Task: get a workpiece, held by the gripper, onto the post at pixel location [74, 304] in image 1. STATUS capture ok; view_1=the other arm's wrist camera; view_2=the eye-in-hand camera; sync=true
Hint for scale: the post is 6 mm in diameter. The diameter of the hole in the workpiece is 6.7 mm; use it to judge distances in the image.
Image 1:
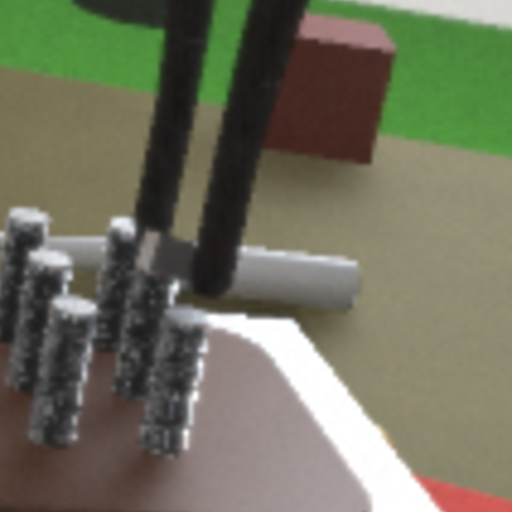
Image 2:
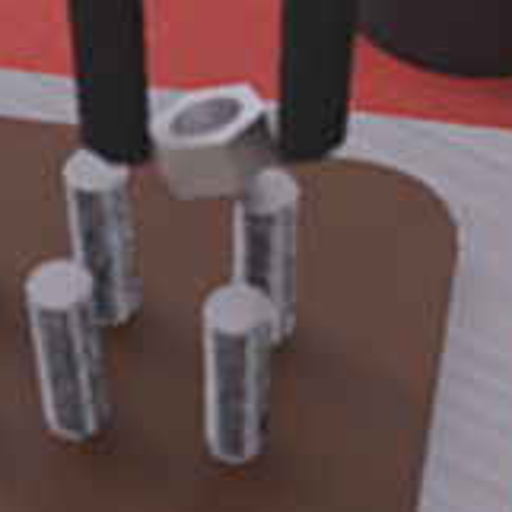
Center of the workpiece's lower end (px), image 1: (176, 281)
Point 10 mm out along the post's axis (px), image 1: (88, 228)
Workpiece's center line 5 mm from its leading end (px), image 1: (188, 242)
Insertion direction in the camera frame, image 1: [-0.14, 0.93, 0.35]
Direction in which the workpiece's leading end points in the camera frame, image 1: [-0.29, 0.96, 0.02]
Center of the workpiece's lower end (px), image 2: (220, 168)
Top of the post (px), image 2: (238, 308)
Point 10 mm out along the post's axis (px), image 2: (239, 223)
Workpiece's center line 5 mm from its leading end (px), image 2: (206, 117)
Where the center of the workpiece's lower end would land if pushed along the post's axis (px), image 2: (220, 191)
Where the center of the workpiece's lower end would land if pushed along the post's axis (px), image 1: (172, 301)
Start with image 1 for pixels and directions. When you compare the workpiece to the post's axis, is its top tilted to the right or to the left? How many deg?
Right, 5.8 degrees
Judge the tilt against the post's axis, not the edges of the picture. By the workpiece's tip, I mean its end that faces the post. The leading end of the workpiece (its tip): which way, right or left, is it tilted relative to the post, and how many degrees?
Left, 5.8°
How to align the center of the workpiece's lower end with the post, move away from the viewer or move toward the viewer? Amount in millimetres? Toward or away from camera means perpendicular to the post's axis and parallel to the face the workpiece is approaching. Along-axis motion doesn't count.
Toward, 7.9 mm
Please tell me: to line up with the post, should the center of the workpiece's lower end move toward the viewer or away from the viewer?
Toward
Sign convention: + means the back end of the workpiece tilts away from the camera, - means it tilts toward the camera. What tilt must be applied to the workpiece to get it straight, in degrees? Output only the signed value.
-19.6
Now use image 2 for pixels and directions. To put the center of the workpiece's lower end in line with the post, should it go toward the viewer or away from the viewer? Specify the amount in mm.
Toward, 14.1 mm
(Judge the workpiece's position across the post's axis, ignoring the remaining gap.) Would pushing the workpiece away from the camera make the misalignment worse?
Yes
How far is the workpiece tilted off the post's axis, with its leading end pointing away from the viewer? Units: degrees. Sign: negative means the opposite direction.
-14.5
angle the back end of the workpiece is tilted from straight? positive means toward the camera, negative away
-14.5°
